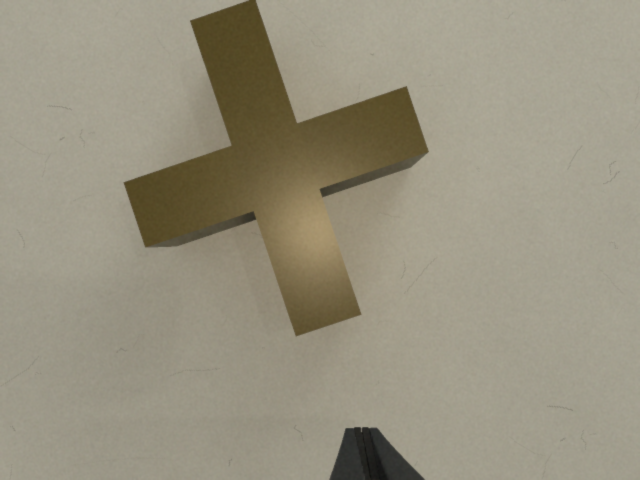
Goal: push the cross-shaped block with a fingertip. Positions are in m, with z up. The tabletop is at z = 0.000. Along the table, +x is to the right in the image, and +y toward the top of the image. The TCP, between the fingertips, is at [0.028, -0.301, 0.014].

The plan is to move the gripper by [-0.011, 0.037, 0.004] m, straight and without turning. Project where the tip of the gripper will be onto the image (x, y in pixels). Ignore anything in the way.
[324, 319]

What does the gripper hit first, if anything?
The cross-shaped block

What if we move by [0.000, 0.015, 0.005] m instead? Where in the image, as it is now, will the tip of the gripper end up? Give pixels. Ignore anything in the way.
[362, 398]

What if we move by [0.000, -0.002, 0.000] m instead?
[361, 449]
